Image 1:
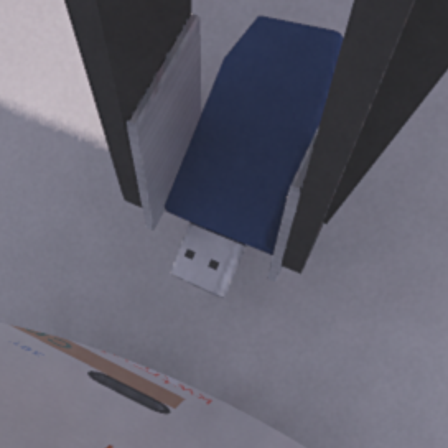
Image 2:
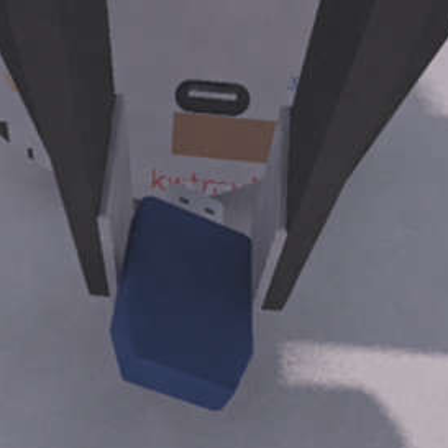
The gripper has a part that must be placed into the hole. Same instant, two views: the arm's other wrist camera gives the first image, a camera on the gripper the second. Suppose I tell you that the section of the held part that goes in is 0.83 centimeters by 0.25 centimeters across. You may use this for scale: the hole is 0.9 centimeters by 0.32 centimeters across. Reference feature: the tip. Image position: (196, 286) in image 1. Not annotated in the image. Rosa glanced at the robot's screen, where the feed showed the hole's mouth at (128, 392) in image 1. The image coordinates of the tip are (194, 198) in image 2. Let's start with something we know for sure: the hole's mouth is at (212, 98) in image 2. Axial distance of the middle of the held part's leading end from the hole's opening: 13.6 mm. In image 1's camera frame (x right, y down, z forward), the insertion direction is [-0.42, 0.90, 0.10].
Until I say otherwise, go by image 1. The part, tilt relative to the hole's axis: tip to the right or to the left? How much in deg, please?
Right, 2°
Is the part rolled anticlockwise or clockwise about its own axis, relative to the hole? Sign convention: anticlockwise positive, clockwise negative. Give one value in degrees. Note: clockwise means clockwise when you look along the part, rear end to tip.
-21
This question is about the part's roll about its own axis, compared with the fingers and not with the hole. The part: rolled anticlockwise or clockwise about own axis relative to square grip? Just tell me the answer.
Clockwise
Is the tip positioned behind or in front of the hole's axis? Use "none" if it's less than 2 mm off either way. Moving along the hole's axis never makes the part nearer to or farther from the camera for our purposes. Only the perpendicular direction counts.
Behind
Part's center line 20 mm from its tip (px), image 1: (259, 132)
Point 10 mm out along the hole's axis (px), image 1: (165, 313)
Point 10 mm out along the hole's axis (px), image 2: (206, 134)
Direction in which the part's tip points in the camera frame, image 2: [0.09, -0.74, 0.67]
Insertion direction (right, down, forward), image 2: [0.13, -0.73, 0.67]
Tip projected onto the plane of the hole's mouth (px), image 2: (202, 146)
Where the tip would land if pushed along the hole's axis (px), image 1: (150, 385)
